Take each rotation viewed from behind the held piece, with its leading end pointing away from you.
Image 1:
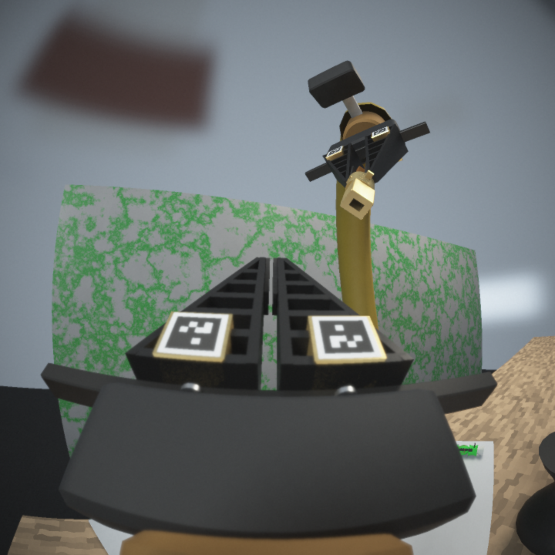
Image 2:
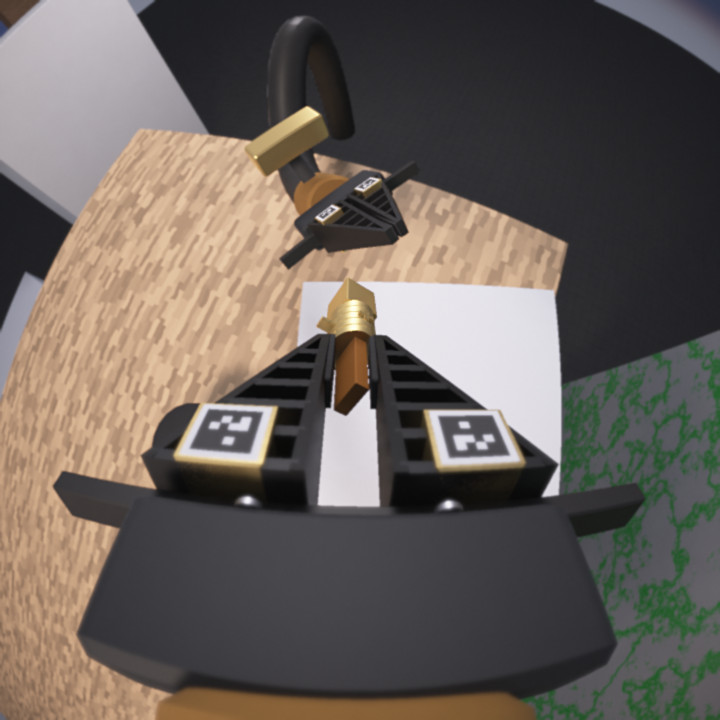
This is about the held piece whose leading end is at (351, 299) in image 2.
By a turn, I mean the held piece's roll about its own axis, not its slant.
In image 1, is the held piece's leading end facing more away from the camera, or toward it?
toward

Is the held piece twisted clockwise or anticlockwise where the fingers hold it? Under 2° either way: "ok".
clockwise

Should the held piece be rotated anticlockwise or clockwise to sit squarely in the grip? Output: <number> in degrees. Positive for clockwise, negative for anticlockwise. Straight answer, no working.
-32
